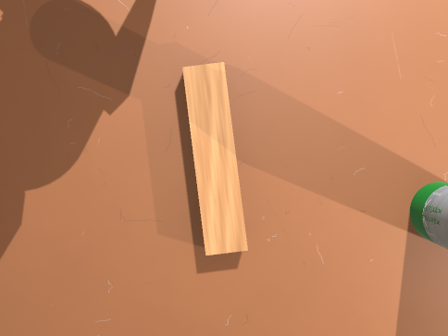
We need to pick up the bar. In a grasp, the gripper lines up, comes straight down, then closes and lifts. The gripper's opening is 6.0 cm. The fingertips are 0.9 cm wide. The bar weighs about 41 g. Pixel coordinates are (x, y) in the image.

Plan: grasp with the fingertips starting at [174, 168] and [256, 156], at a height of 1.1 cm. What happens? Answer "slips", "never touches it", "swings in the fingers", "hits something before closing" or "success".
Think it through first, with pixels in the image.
Way in: clear.
The fingers overlap it by 0.6 cm from their tips.
Width at the pads: 2.9 cm
Once gripped, the pads press on it head-on.
Weight: about 41 g
Center of mass: [214, 157], 0.4 cm horizontally from the middle of where it's gripped
The pads can hold that.
Answer: success
